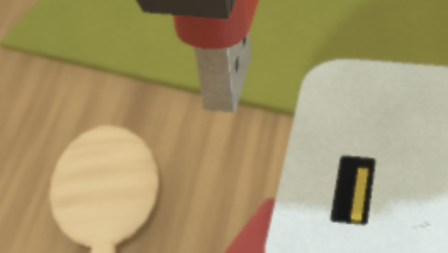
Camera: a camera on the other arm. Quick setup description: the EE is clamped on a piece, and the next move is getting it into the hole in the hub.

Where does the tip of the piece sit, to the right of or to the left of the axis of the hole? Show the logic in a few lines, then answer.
Bottom at (227, 83), hole at (353, 189)
Gap along the axis ≈ 9.1 mm
Pushed straight in, it lands at (233, 130)
Its miss has a component of 118.5 px to the left
Scale that way ≈ 6.9 px/mm
Offset = 118.5 / 6.9 = 17.2 mm
So: left
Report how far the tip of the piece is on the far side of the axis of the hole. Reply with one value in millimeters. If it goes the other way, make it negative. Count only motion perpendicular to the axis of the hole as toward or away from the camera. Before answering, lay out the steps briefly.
Bottom at (227, 83), hole at (353, 189)
Gap along the axis ≈ 9.1 mm
Pushed straight in, it lands at (233, 130)
Its miss has a component of 62.4 px further from the camera
Scale that way ≈ 5.01 px/mm
Offset = 62.4 / 5.01 = 12.5 mm
So: 12.5
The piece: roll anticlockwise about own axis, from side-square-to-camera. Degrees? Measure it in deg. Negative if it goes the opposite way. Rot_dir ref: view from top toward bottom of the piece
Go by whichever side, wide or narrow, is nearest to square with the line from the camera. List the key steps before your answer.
Across its bottom, its midline runs from (212, 82) to (243, 84)
Square to the camera, that would run from (212, 85) to (243, 81)
So it's rolled about 16° clockwise
So: -16
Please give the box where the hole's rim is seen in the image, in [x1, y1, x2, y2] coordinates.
[329, 154, 376, 225]
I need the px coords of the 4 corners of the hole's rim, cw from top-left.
(340, 154), (376, 158), (367, 225), (329, 221)
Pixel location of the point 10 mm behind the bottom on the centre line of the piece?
(221, 23)
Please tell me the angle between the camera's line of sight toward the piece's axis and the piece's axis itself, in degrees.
50
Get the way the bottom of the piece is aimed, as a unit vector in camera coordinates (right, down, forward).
[0.04, 0.59, 0.80]
